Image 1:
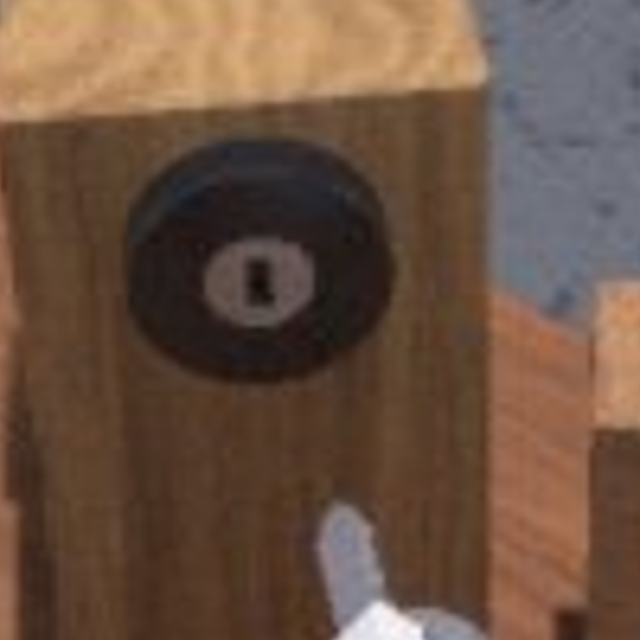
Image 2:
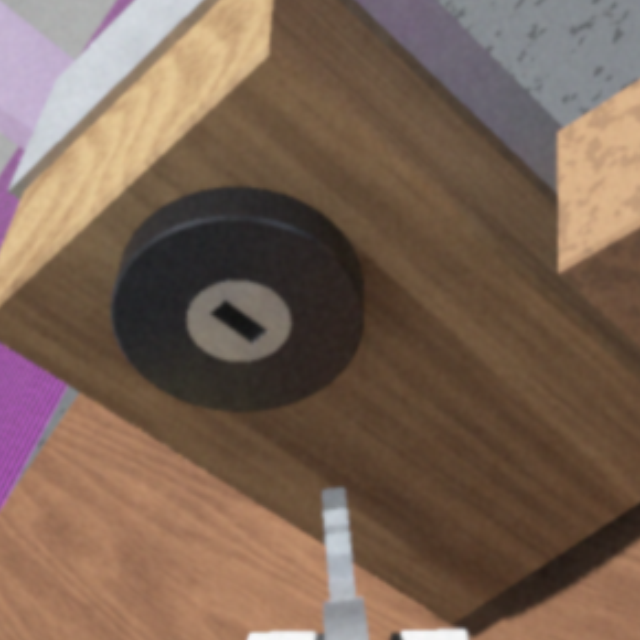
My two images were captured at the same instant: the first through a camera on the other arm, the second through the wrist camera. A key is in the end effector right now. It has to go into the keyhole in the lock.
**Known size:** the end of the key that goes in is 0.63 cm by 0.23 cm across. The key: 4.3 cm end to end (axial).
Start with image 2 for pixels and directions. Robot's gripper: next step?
Tilt the key's rear end 3° left and 4° to the far side, pivoting on its tip. Roll it 42° counterclockwise, as seen from its rear end. Shift the key 11.3 mm left and 2.0 mm to the near side. Then push it straight in.
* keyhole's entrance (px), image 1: [259, 282]
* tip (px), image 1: [340, 511]
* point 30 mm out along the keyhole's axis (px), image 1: [281, 474]
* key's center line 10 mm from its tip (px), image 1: [359, 582]
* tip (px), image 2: [333, 495]
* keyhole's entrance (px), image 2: [239, 322]
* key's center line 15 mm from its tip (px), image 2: [343, 609]
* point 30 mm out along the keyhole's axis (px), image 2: [220, 512]
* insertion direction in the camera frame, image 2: [-0.10, -0.56, 0.82]
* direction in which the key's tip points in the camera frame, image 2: [-0.15, -0.51, 0.85]
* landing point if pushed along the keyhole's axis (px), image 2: [332, 337]
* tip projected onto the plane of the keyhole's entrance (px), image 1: [317, 346]
